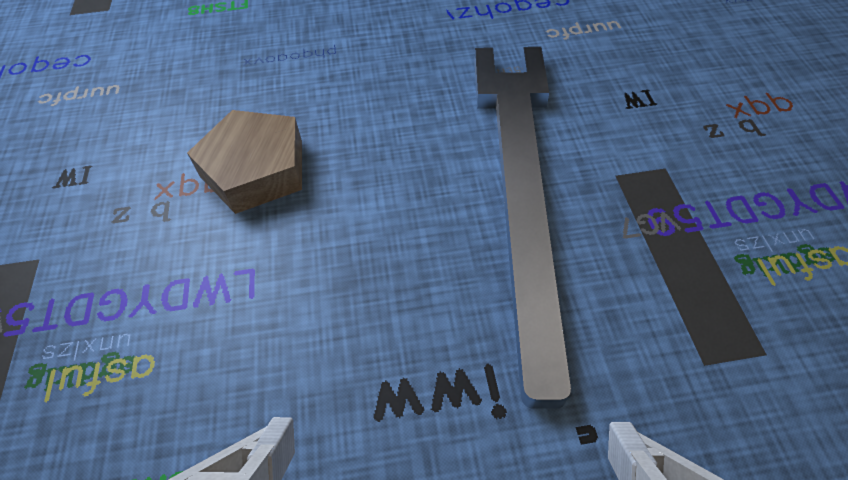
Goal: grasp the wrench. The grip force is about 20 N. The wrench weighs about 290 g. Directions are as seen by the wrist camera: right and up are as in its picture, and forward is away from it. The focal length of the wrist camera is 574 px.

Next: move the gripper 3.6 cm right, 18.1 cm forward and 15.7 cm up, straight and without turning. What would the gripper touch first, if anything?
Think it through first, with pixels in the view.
Path of the gripper's tip: (449, 437) to (499, 36)
Height above the table: 7.6 cm to 1.7 cm
Nothing is in the way.
Answer: Nothing

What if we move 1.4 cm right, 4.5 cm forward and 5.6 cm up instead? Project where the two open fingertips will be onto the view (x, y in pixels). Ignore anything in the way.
(372, 207) and (606, 206)

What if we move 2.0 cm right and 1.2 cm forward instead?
(382, 419) and (671, 423)

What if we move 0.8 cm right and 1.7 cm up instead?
(328, 363) and (642, 366)

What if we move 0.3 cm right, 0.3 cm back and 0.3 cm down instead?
(303, 454) and (624, 459)
